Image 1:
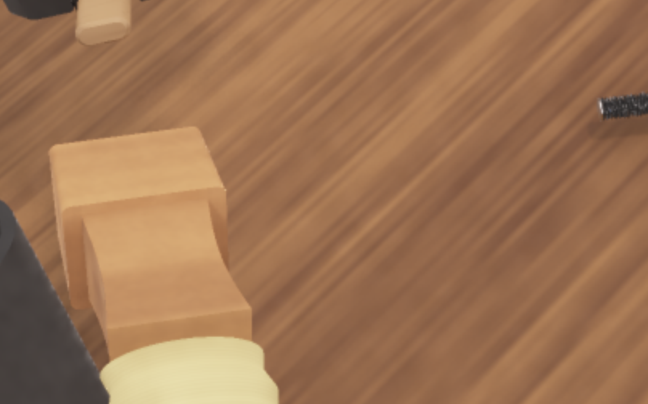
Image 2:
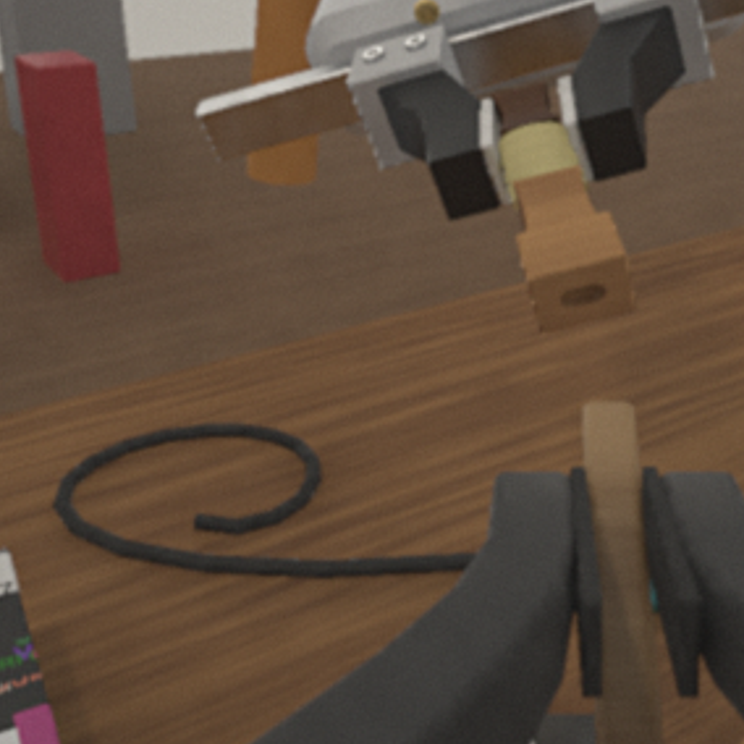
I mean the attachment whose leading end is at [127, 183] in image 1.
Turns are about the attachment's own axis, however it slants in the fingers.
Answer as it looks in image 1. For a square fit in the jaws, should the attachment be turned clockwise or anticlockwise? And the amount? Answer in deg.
5° clockwise

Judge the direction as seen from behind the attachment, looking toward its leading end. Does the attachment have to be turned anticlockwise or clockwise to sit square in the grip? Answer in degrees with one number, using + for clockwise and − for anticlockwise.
5
